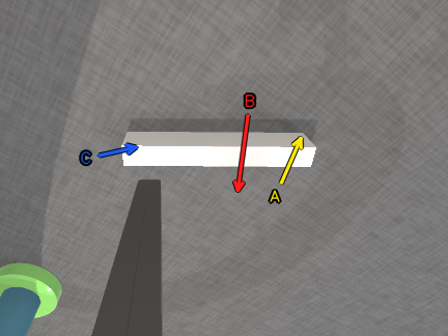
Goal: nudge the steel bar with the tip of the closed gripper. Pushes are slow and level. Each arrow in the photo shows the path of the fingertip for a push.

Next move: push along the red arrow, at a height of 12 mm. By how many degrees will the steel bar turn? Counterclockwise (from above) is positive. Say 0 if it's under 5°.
-39
